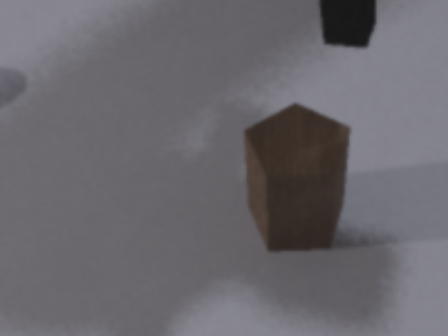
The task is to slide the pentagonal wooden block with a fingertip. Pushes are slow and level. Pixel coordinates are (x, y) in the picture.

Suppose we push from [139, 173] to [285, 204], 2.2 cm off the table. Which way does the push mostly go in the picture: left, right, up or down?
right

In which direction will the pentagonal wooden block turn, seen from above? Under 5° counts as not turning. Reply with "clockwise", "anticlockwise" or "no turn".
anticlockwise
